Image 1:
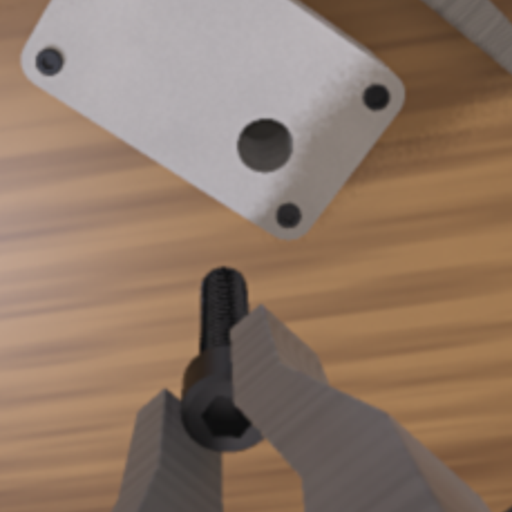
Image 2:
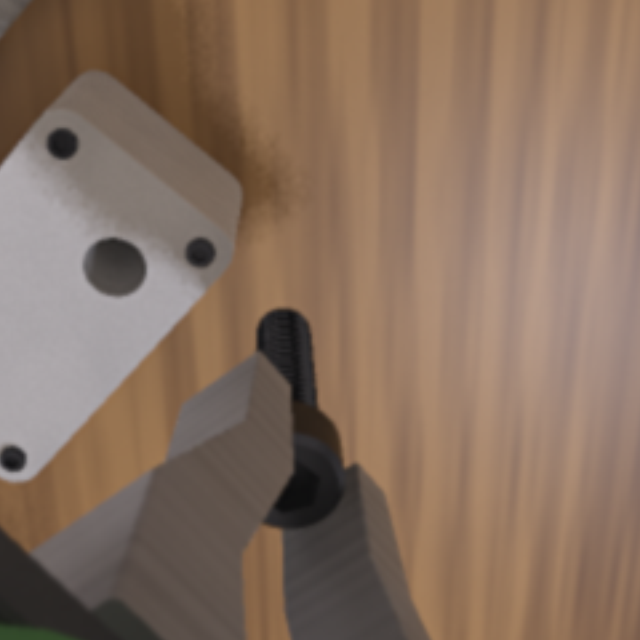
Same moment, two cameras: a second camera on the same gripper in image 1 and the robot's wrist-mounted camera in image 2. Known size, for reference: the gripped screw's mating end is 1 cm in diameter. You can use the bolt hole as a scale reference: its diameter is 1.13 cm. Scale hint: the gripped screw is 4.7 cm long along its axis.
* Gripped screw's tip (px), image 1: (224, 286)
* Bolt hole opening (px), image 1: (265, 145)
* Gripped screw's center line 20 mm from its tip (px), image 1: (225, 333)
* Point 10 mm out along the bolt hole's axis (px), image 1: (267, 159)
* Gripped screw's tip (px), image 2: (283, 331)
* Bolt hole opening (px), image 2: (114, 267)
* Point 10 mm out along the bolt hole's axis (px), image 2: (104, 291)
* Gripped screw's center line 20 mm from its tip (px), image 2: (285, 386)
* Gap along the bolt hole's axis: 0 mm
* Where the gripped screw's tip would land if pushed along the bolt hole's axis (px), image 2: (283, 330)
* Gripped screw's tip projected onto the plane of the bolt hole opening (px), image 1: (224, 285)

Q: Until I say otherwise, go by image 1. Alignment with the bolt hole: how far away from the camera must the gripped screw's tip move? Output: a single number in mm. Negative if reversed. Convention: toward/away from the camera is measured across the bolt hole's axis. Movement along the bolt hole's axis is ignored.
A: -30

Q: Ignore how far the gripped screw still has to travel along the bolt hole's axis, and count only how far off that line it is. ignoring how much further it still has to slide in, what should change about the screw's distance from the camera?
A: make it closer

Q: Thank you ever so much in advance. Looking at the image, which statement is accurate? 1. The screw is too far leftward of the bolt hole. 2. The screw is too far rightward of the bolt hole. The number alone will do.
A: 1

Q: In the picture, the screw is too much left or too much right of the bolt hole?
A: Too much left

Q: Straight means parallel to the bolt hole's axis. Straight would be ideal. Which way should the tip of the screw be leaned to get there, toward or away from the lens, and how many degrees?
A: Away from the lens, 1.7°

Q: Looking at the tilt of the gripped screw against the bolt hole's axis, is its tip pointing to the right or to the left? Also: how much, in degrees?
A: 0.7 deg left

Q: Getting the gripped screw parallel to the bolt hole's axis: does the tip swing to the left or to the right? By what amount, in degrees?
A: 0.7 deg right

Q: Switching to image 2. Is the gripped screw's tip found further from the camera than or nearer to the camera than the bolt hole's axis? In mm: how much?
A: 5 mm further
